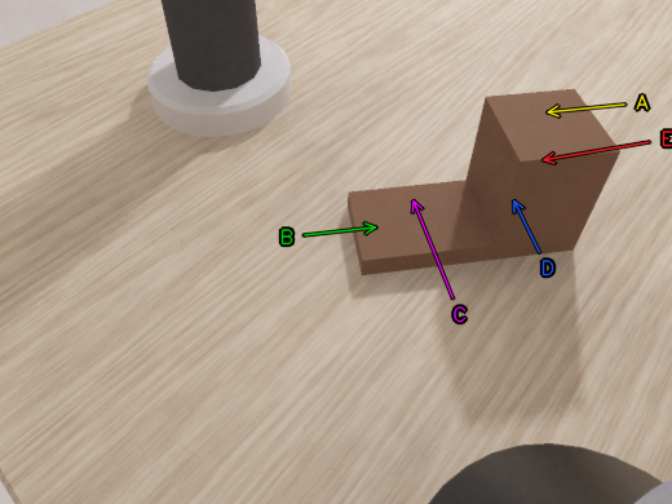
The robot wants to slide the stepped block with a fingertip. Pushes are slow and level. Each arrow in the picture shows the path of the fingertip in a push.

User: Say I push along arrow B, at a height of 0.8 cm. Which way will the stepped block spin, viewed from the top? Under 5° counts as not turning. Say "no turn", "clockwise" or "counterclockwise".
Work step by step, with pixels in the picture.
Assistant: The push goes from [304, 235] to [375, 227].
In the picture, it goes mostly right.
The center of mass is at [506, 186]. Projected to the push's height, it's at [498, 213].
The push's line passes through the center of mass.
Pushing right, through the center of mass, slides it with almost no turn.
Answer: no turn
